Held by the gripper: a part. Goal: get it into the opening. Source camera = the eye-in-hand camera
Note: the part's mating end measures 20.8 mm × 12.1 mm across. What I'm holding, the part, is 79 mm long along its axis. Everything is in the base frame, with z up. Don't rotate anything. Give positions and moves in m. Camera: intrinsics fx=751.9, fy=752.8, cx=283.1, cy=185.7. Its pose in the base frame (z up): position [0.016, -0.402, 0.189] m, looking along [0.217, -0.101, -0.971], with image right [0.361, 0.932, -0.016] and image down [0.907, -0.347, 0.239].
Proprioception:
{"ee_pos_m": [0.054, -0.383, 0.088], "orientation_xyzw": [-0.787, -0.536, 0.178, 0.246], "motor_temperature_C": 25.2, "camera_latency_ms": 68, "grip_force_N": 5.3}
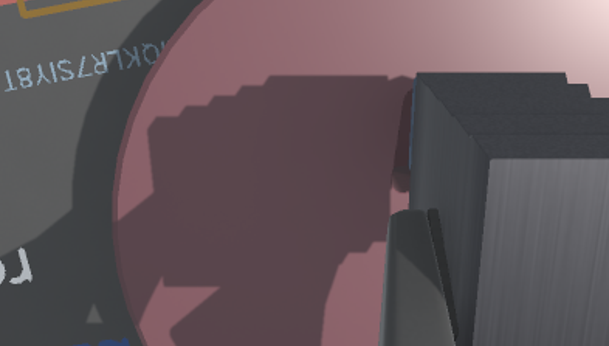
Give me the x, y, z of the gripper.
[0.054, -0.383, 0.088]
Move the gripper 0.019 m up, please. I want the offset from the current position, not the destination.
[0.000, 0.000, 0.019]
